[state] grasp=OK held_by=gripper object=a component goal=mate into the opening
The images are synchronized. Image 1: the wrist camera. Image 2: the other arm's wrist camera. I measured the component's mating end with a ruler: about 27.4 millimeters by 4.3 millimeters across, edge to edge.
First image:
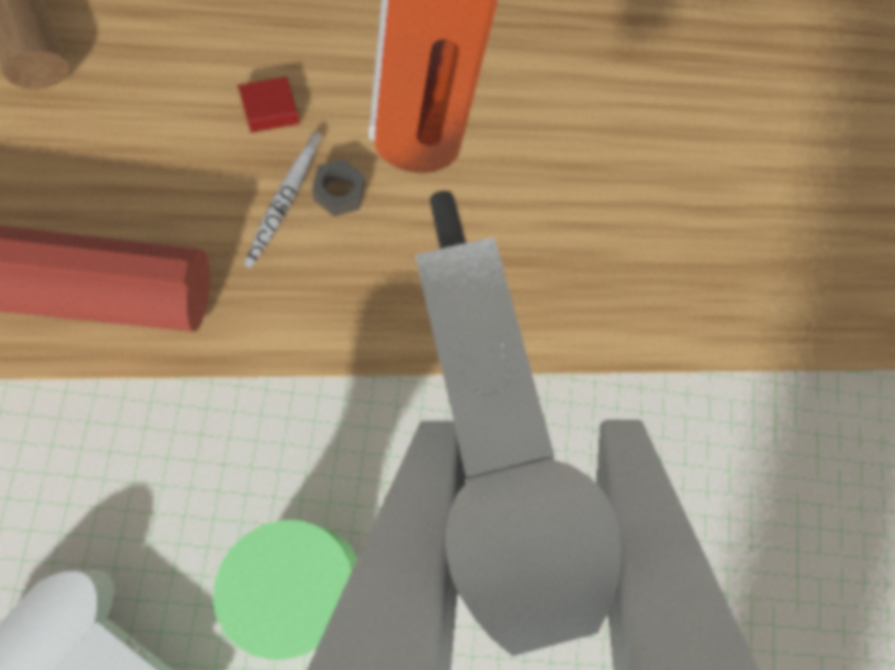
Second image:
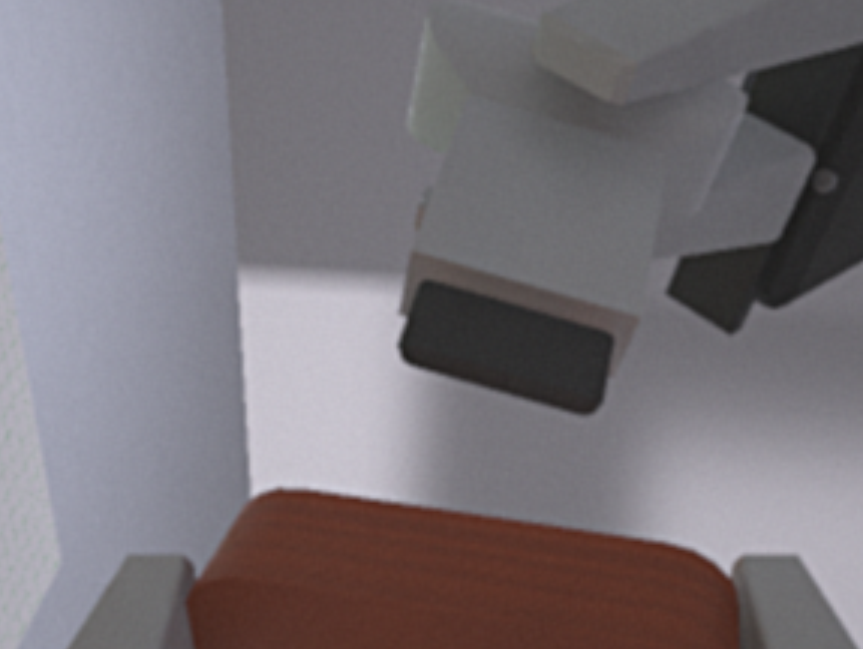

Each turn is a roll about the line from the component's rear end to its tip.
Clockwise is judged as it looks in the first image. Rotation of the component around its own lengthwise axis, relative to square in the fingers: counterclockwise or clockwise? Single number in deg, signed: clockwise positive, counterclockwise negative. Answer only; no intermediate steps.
1

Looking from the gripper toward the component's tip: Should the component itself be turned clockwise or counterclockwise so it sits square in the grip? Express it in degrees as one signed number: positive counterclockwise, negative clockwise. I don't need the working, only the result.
1

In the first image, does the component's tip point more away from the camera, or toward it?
Away

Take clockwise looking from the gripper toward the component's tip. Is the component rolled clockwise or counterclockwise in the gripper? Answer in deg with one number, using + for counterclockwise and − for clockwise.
-1
